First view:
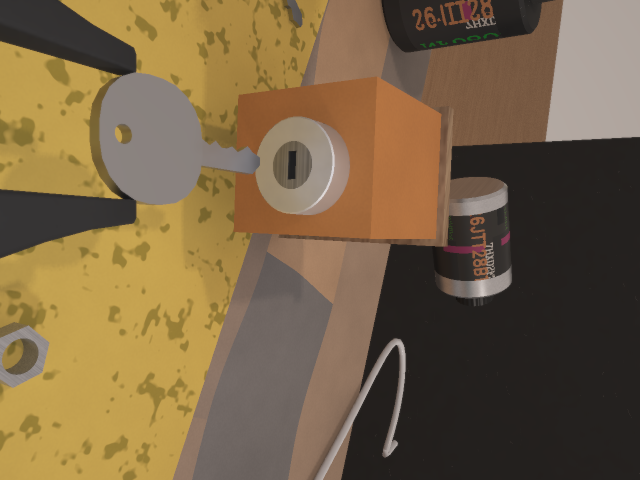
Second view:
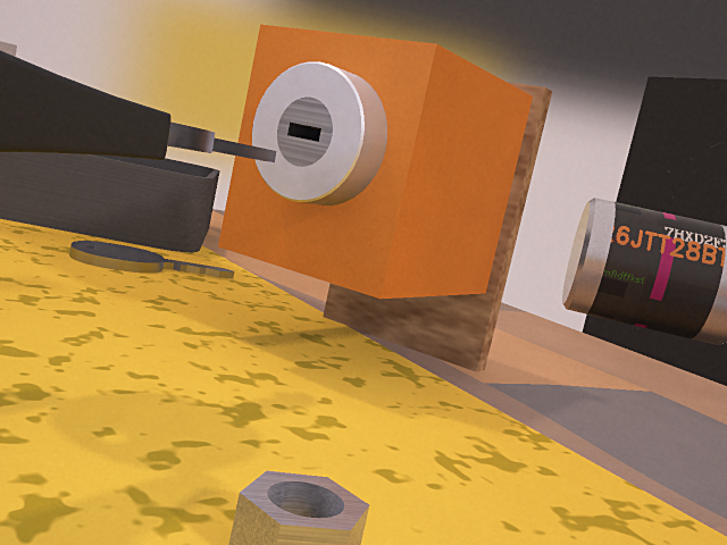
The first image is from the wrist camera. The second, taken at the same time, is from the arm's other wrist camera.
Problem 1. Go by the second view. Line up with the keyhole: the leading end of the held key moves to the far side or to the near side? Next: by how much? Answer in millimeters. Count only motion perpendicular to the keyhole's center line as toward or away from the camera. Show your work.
The second view: tip at [270, 156], keyhole at [304, 131]
The first view: tip at [256, 161], keyhole at [292, 165]
Let g be the gap along the axis, d the offset away from the second view's camera, and s the offset downward in the second view
s ≈ 5.9 mm
In the second view it looks 5.0 mm out along the axis: 0.62 g + 0.79 d - 0.02 s = 5.0
In the first view it looks 1.0 mm across the axis (down is positive): -0.98 d + 0.18 s = 1.0
Solving: g = 8.2 mm, d = 0.1 mm
Answer: 0.1 mm to the near side

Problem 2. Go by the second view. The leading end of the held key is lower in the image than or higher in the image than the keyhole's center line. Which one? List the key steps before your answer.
Tip at [270, 156], keyhole at [304, 131]
Gap along the axis ≈ 8.2 mm
Pushed straight in, it lands at [297, 161]
Its miss has a component of 30.6 px toward the bottom of the picture
Scale that way ≈ 5.23 px/mm
Offset = 30.6 / 5.23 = 5.9 mm
Answer: Lower
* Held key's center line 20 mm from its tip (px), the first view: [203, 151]
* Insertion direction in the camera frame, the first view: [0.54, 0.00, 0.84]
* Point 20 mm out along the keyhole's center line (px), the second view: [233, 113]
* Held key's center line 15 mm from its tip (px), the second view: [213, 145]
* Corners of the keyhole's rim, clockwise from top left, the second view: [289, 122], [321, 128], [318, 141], [287, 135]
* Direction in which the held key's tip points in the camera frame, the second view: [0.54, 0.00, 0.84]
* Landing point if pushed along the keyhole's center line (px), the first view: [275, 165]
